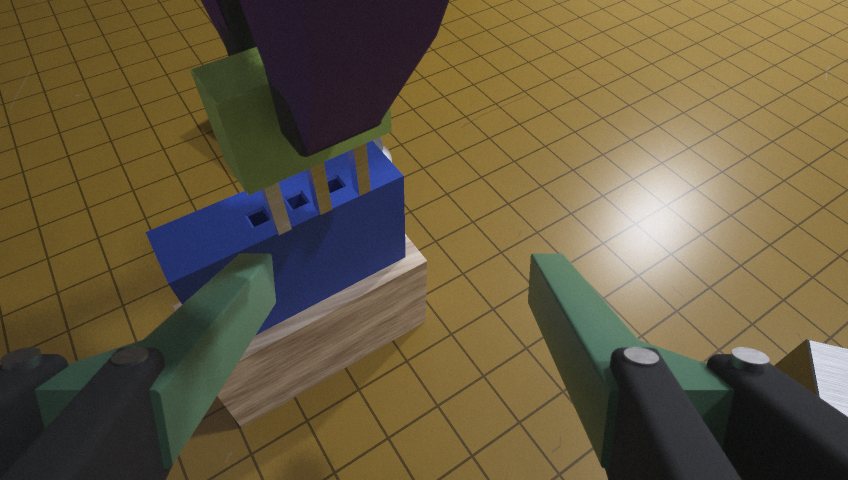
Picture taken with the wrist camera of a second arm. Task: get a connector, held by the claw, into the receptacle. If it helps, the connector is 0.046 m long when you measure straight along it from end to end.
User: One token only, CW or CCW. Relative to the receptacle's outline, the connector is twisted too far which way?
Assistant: CCW

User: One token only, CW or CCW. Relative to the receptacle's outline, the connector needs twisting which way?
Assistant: CW

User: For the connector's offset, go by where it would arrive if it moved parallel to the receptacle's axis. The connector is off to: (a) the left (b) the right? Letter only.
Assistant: b

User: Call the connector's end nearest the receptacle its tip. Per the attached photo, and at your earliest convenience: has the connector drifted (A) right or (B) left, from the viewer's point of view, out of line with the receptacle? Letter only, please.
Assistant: A

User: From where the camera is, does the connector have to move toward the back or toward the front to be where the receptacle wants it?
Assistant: back

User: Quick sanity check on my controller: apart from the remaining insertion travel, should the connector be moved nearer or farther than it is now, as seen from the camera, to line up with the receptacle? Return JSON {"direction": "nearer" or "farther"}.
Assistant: {"direction": "farther"}
